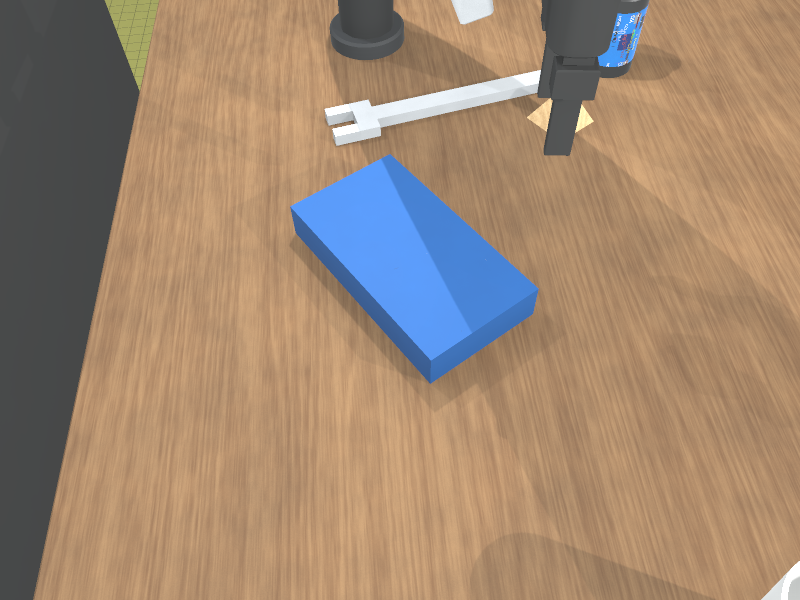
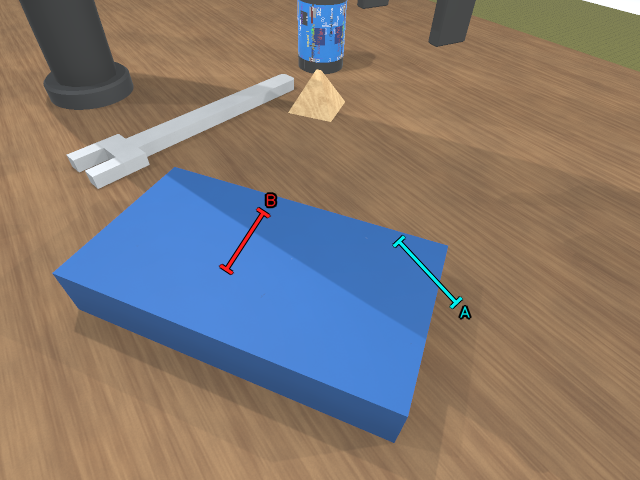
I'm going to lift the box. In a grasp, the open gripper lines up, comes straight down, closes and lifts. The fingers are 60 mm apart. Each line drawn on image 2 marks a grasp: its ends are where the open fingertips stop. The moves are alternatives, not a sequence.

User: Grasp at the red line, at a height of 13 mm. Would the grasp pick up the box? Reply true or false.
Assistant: false

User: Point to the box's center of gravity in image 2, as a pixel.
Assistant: (262, 277)

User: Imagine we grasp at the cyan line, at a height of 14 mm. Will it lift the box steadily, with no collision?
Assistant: No
